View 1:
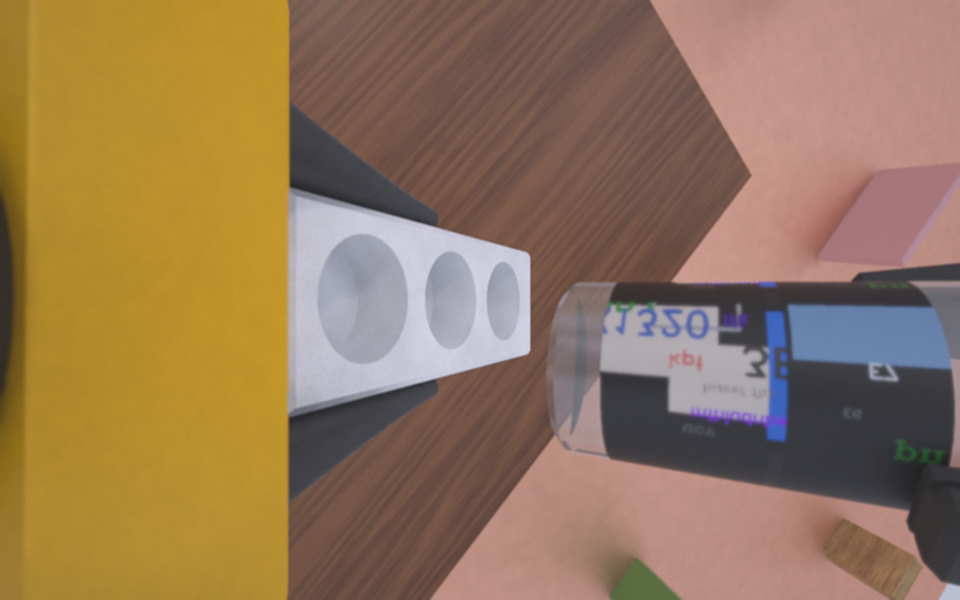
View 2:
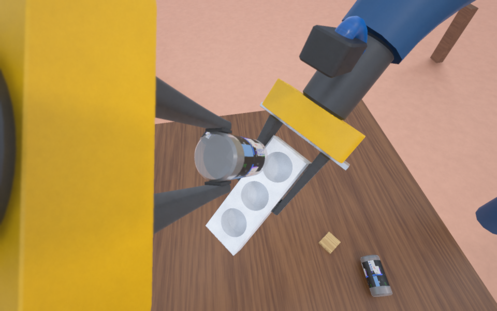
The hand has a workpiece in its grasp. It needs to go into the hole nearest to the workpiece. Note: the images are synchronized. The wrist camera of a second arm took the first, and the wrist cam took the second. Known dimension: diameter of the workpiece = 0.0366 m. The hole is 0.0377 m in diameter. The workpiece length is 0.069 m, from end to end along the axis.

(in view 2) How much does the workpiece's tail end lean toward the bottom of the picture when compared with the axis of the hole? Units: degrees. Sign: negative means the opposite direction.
0
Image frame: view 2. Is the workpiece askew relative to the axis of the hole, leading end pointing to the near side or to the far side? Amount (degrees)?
near side, 2°
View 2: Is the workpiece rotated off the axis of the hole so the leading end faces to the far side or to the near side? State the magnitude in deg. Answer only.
near side, 2°
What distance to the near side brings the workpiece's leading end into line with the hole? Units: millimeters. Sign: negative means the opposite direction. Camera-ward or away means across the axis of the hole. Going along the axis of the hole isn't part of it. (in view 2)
+9.7
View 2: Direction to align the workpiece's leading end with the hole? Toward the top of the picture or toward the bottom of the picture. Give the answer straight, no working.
down
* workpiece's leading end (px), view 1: (569, 364)
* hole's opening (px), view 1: (368, 299)
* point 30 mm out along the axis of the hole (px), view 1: (457, 298)
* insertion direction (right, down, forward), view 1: [-0.88, 0.01, 0.47]
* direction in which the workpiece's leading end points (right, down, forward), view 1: [-0.89, -0.01, 0.45]
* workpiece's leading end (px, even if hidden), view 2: (251, 157)
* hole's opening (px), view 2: (277, 167)
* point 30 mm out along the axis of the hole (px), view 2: (270, 168)
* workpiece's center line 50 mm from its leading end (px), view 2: (226, 157)
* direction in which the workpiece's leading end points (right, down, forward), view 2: [0.40, 0.01, 0.91]
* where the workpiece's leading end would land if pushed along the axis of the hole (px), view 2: (269, 157)
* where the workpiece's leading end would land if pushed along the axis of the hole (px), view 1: (362, 351)
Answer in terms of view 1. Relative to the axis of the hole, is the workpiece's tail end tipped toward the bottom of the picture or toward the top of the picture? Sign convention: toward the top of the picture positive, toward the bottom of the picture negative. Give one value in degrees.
-1
